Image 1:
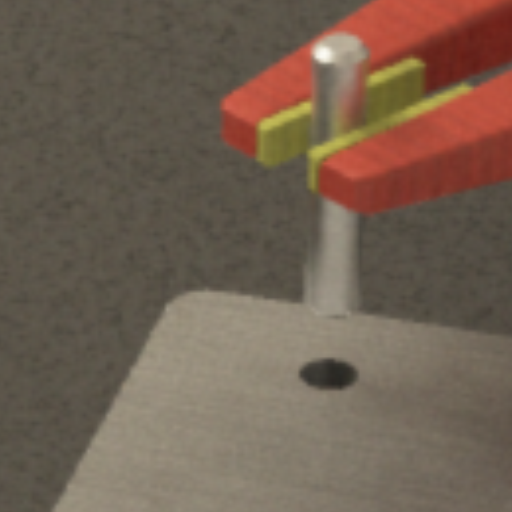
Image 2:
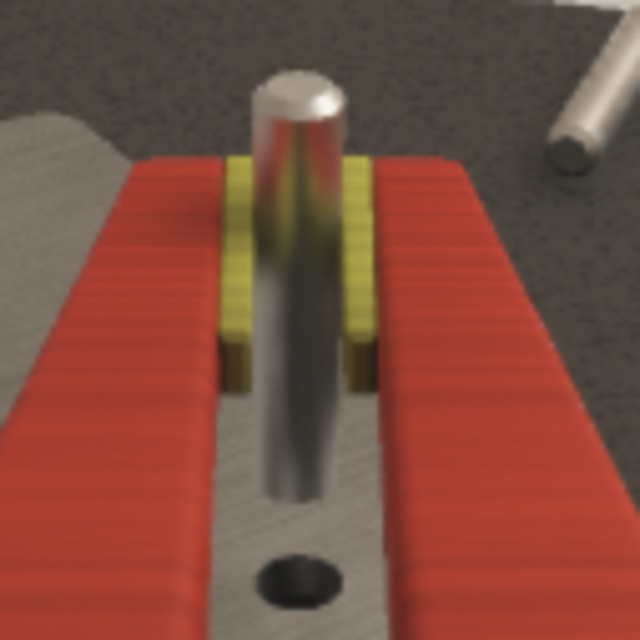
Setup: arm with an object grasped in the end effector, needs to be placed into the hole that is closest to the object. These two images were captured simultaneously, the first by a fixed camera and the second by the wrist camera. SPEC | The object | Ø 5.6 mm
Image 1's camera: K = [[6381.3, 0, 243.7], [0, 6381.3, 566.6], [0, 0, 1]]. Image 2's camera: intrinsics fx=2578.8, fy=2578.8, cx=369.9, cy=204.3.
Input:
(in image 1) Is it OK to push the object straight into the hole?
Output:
Yes. It's lined up and straight, so slide it straight in.
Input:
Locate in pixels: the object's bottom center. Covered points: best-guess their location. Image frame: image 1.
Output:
(332, 308)
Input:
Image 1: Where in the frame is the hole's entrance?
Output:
(329, 374)
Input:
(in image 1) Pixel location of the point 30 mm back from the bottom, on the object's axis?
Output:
(341, 44)
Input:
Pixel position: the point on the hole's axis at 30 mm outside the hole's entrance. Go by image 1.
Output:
(338, 114)
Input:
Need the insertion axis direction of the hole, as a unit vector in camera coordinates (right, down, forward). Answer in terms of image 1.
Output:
[-0.02, 0.84, 0.54]
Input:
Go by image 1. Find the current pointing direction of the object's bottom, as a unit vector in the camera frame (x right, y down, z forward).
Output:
[-0.02, 0.84, 0.54]
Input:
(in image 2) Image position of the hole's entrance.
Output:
(298, 582)
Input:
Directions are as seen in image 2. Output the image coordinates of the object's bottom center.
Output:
(295, 489)
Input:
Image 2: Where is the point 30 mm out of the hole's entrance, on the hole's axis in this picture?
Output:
(298, 199)
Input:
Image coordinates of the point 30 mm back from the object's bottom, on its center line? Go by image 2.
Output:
(298, 88)
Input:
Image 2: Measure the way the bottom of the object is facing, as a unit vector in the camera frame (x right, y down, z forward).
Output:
[-0.02, 0.87, 0.50]
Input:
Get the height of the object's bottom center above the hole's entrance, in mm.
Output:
8 mm
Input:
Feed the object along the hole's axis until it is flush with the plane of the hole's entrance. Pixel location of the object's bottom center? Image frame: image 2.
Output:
(296, 582)
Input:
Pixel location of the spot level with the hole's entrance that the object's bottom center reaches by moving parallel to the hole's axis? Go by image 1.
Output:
(330, 375)
